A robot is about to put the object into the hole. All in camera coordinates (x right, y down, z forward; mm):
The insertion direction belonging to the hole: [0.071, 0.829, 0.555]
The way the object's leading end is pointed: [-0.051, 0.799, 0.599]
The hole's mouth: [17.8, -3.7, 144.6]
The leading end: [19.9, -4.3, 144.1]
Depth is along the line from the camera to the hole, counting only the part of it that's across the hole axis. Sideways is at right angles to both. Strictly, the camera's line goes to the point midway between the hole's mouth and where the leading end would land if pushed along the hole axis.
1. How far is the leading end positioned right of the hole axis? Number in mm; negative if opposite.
2.2
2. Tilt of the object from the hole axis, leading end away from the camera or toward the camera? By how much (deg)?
Away, 2°
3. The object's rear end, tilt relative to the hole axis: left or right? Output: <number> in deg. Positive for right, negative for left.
7
